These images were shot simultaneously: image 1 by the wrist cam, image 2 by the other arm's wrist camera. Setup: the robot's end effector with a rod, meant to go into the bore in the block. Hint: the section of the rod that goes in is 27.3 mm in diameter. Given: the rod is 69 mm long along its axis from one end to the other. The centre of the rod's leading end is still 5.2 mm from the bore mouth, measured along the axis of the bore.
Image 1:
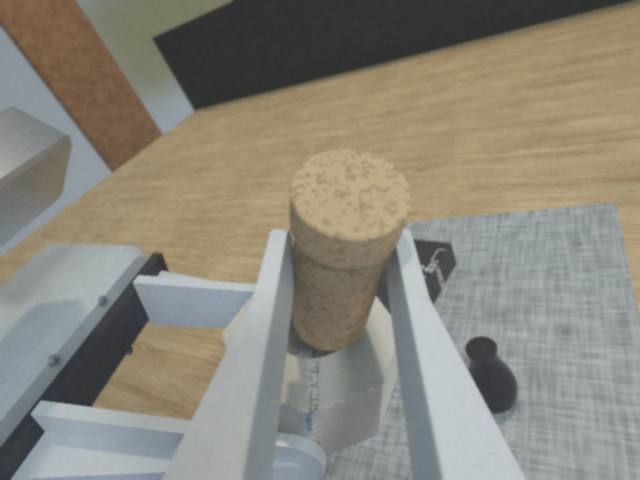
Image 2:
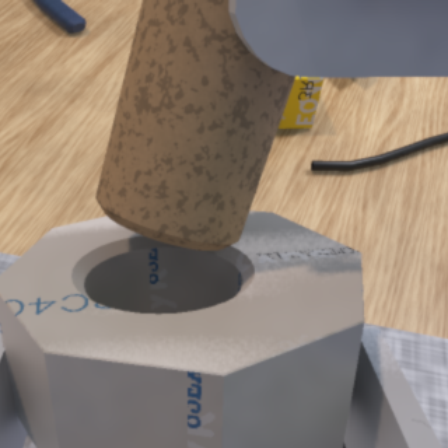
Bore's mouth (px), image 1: (311, 324)
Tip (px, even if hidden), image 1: (329, 317)
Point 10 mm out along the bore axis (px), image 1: (309, 305)
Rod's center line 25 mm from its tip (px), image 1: (334, 283)
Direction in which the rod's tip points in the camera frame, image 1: [-0.06, 0.59, 0.81]
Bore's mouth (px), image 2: (163, 268)
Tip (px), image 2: (165, 226)
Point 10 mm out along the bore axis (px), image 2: (161, 215)
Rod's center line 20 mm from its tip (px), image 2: (197, 115)
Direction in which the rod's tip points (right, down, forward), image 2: [-0.28, 0.88, 0.38]
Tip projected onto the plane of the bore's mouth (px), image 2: (166, 252)
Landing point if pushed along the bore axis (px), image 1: (329, 327)
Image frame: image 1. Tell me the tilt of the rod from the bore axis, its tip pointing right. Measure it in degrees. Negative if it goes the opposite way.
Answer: -4.6
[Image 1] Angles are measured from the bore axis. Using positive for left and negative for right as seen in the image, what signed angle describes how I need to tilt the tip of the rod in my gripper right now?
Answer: -4.6°
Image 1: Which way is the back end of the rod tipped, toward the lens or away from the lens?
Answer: Toward the lens
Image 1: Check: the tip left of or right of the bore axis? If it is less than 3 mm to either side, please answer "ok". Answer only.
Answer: Right
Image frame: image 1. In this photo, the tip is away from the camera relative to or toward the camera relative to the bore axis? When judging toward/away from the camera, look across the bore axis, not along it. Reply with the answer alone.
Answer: Toward
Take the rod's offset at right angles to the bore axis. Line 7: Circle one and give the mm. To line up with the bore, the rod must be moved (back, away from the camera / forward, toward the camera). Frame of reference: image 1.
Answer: Back, away from the camera, 2 mm
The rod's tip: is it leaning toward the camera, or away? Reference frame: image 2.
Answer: toward
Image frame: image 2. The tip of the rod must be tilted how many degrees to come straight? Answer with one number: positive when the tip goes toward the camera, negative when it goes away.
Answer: -8.0°
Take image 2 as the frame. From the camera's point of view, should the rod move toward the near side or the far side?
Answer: Toward the near side.
